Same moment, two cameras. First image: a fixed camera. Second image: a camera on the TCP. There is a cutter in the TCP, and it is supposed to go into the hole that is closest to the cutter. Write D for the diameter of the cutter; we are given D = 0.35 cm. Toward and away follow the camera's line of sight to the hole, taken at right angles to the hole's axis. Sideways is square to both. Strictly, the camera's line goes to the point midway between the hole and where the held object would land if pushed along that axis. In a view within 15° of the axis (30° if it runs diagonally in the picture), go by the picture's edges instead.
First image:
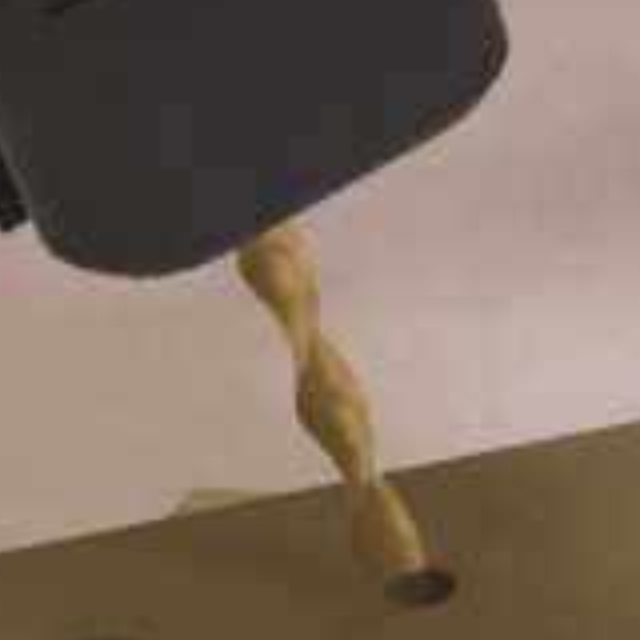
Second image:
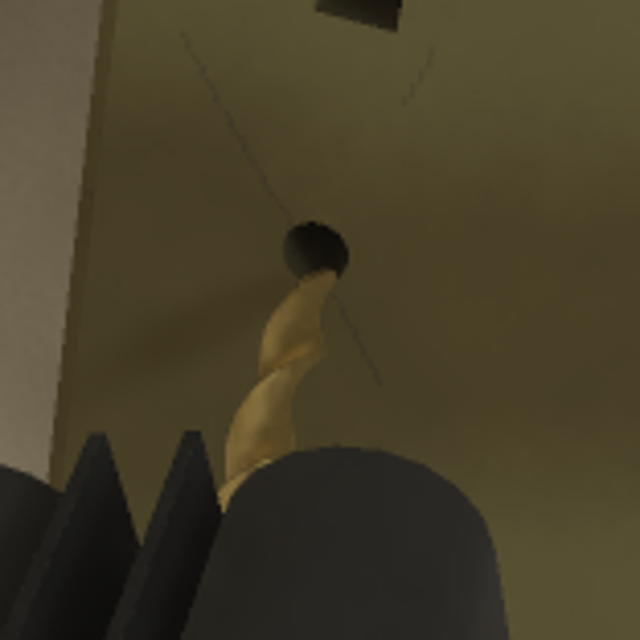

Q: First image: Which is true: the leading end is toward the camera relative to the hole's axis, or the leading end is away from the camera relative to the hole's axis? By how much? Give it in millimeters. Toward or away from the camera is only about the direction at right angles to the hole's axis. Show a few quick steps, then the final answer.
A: The first image: leading end at (393, 566), hole at (421, 588)
The second image: leading end at (313, 287), hole at (315, 253)
Let g be the gap along the axis, d the offset away from the first image's camera, and s the offset to the right in the first image
s ≈ -1.2 mm
In the first image it looks 1.3 mm out along the axis: 0.86 g + 0.5 d = 1.3
In the second image it looks 0.9 mm across the axis (right is positive): -0.99 d - 0.17 s = 0.9
Solving: g = 1.9 mm, d = -0.7 mm
=> 0.7 mm toward

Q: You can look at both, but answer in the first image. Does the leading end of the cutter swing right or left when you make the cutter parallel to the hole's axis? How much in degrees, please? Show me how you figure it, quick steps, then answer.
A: Leading end at (393, 566)
20 mm back along its center line: (267, 245)
If it were straight, that would be at (339, 213)
The difference has a component of 75.3 px left
At about 20.98 px/mm, that's 75.3 / 20.98 = 3.6 mm
Its tail end leans asin(3.6 / 20) = 10° that way, so its leading end points right
=> 10° left

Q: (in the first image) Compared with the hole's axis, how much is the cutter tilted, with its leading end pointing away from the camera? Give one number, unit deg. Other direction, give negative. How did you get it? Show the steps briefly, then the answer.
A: If it were straight, the cutter would be seen about 60° from end-on
It's seen about 56° from end-on
Its tail end leans 60 - 56 = 4° toward the camera, so its leading end points away from the camera
=> 4

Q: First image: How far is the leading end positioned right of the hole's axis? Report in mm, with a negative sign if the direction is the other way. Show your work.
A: Leading end at (393, 566), hole at (421, 588)
Gap along the axis ≈ 1.8 mm
Pushed straight in, it lands at (398, 597)
Its miss has a component of 23.7 px left
Scale that way ≈ 19.89 px/mm
Offset = 23.7 / 19.89 = 1.2 mm
=> -1.2
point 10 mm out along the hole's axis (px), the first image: (395, 417)
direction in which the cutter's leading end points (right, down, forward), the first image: [0.18, 0.74, 0.65]
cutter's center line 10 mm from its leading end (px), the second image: (279, 389)
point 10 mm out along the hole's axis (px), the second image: (276, 320)
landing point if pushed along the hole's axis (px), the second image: (320, 275)

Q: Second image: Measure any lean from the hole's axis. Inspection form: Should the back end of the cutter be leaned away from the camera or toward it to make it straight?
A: The back end should be leaned 10° toward the camera.
